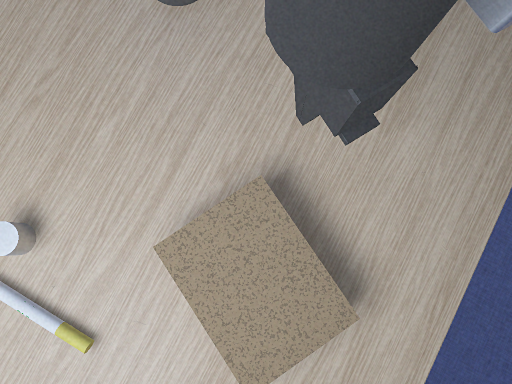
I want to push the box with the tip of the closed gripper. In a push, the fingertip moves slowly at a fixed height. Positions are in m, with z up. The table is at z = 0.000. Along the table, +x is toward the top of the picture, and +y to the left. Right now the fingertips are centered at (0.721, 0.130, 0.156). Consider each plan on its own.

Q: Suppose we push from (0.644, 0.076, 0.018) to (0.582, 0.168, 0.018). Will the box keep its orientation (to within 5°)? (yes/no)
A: yes

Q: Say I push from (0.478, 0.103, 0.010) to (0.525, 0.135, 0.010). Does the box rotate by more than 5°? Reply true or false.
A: false

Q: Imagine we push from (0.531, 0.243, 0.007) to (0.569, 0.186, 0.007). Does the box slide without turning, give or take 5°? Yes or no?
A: Yes

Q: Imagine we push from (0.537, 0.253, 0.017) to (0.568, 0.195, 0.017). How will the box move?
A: It slides along with almost no turn.

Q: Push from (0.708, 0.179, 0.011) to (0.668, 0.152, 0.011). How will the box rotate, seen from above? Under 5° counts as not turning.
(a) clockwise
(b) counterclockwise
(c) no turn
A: a

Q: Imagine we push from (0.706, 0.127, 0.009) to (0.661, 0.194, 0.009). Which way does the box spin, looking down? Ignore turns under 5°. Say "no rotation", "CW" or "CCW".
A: CCW
